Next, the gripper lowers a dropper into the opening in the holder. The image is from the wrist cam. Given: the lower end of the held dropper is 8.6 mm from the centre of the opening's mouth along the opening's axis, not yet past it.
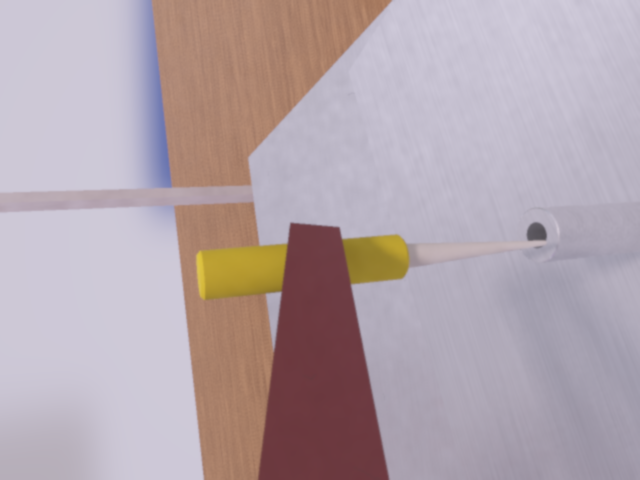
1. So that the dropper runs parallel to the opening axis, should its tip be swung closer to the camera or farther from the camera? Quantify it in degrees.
farther, 10°

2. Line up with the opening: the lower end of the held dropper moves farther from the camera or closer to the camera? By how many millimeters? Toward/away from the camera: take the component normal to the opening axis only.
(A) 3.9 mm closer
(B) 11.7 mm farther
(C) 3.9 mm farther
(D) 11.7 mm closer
B
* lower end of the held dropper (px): [545, 242]
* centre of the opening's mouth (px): [536, 235]
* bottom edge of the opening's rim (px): [537, 248]
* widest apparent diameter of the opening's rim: 26 px
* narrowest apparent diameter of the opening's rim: 20 px
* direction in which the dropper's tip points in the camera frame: [0.96, -0.08, 0.27]
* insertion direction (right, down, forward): [0.90, -0.07, 0.43]
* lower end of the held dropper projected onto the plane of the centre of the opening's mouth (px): [563, 241]
